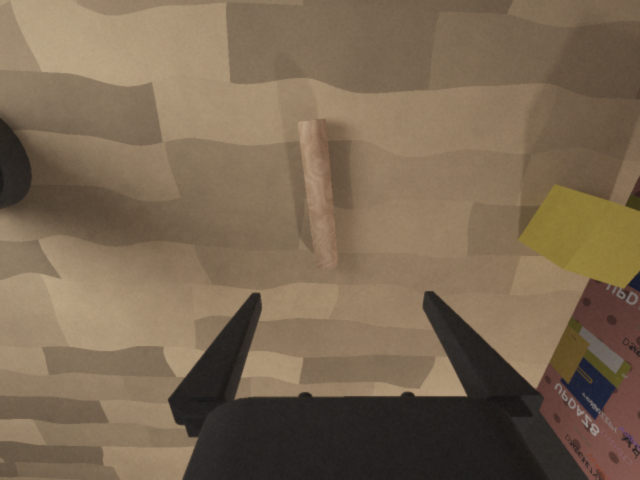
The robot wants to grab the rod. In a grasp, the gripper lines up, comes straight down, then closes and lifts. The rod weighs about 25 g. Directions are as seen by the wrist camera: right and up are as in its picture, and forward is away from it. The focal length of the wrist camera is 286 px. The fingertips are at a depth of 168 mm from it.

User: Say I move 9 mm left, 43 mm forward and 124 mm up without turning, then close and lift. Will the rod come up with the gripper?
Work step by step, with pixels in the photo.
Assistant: Open fingertips: (260, 120) and (389, 118)
Their height above the table: 9 mm
Way in: clear.
The fingers overlap it by 12 mm from their tips.
Width at the pads: 20 mm
Once gripped, the pads press on it head-on.
Weight: about 25 g
Center of mass: (319, 199), 59 mm horizontally from the middle of where it's gripped
The pads can hold that.
Answer: Yes

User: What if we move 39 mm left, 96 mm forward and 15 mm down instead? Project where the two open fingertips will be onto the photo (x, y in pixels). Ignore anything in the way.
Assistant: (240, 294) and (343, 293)

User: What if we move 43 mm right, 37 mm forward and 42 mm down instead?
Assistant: (331, 348) and (464, 347)

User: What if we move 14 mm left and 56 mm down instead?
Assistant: (238, 394) and (400, 394)

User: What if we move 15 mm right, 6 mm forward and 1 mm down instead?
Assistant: (288, 300) and (444, 299)
